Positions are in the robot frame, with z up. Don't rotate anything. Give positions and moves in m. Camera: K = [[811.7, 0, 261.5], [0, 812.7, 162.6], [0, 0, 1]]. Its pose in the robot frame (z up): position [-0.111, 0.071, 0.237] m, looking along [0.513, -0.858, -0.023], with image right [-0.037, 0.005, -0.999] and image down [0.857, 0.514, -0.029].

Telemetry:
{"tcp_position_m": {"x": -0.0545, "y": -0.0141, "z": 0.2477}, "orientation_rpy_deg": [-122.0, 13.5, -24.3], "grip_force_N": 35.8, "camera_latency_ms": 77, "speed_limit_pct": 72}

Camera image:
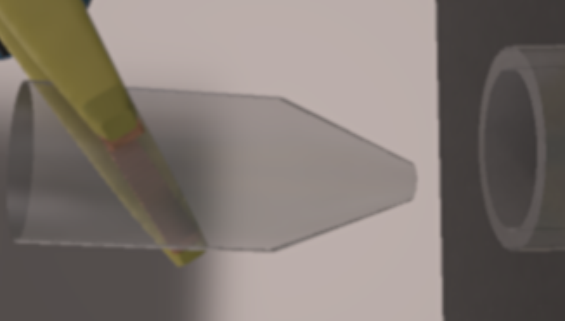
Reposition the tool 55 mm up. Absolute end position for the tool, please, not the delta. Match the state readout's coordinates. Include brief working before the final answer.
Now at {"x": -0.0545, "y": -0.0141, "z": 0.2477}
Move by {"x": 0.0000, "y": 0.0000, "z": 0.0550}
x: -0.0545 + 0.0000 = -0.0545
y: -0.0141 + 0.0000 = -0.0141
z: 0.2477 + 0.0550 = 0.3027
Answer: {"x": -0.0545, "y": -0.0141, "z": 0.3027}
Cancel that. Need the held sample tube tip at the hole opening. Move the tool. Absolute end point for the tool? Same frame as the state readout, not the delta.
{"x": -0.0610, "y": -0.0124, "z": 0.2362}
